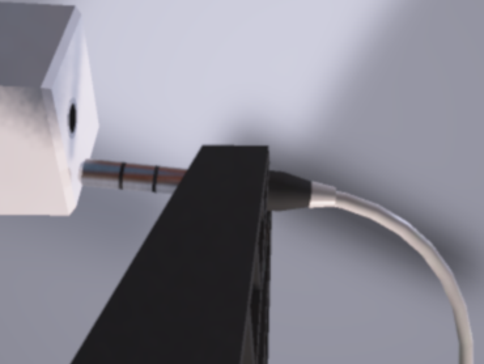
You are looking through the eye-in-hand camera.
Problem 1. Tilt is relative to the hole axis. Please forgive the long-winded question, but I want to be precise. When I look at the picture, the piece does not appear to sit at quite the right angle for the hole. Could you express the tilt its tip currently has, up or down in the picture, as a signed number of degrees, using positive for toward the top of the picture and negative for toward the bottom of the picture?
+5°

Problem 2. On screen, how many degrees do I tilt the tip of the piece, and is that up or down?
5°, down

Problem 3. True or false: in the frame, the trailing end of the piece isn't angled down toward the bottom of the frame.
False

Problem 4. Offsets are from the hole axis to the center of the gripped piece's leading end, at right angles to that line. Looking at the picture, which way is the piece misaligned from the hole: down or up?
Down
